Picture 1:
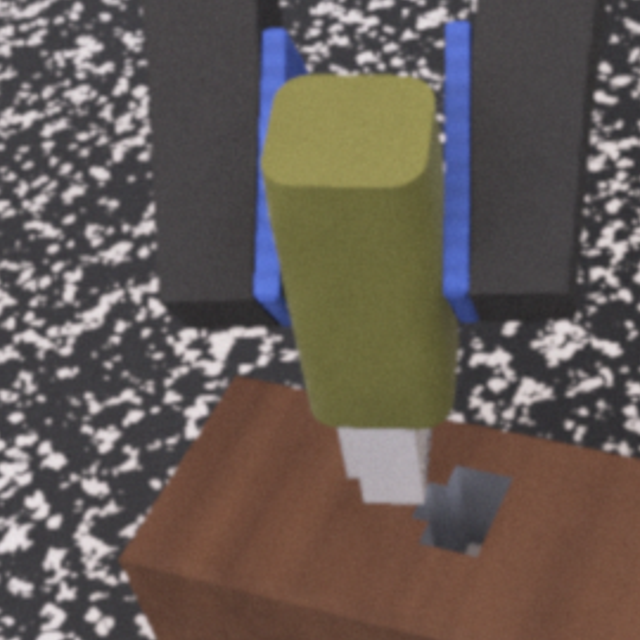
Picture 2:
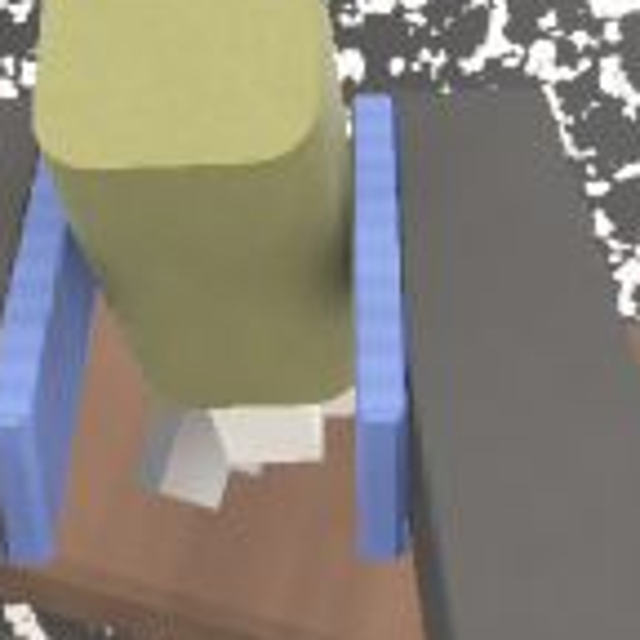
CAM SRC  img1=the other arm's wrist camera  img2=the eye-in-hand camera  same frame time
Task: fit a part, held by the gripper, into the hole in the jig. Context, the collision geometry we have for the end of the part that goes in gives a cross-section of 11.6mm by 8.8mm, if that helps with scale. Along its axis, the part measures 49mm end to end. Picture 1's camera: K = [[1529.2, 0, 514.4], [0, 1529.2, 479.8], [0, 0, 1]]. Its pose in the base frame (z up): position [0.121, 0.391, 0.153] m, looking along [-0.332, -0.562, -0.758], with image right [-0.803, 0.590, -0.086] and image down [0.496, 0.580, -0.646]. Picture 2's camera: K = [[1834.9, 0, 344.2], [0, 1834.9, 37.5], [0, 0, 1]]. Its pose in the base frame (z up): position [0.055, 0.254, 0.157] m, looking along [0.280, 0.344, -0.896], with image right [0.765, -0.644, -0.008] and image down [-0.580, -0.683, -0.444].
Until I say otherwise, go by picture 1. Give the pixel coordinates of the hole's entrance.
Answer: (466, 510)

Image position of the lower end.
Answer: (399, 461)

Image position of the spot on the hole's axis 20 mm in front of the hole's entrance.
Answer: (445, 390)

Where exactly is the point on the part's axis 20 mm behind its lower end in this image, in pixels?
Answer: (381, 345)

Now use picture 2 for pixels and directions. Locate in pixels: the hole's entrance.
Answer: (196, 420)

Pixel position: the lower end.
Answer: (277, 385)

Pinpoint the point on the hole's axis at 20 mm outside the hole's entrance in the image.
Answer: (173, 343)

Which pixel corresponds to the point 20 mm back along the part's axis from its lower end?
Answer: (244, 273)

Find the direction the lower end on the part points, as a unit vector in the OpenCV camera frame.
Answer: [0.07, 0.52, 0.85]

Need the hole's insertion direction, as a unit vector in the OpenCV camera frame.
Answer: [0.01, 0.44, 0.90]

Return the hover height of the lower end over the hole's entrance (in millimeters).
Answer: 8.9

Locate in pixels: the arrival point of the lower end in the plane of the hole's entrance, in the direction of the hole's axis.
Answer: (282, 416)

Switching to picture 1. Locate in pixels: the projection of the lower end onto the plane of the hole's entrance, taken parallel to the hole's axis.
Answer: (410, 511)

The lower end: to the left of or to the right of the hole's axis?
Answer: left

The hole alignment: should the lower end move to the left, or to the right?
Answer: right

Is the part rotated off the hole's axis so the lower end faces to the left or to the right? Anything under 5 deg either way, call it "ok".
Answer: ok

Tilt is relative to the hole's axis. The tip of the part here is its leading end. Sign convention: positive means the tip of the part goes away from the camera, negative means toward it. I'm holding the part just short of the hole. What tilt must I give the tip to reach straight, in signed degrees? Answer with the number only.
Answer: -6

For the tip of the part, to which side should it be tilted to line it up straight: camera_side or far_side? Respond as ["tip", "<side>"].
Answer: ["tip", "camera_side"]

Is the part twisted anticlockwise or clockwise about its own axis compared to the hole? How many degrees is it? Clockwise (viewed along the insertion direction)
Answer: 16 deg anticlockwise

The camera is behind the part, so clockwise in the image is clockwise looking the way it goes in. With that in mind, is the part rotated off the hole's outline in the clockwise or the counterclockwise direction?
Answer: It's rotated off in the counterclockwise direction.

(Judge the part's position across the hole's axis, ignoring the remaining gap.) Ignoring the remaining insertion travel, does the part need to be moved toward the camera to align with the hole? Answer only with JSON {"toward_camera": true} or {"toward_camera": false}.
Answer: {"toward_camera": true}
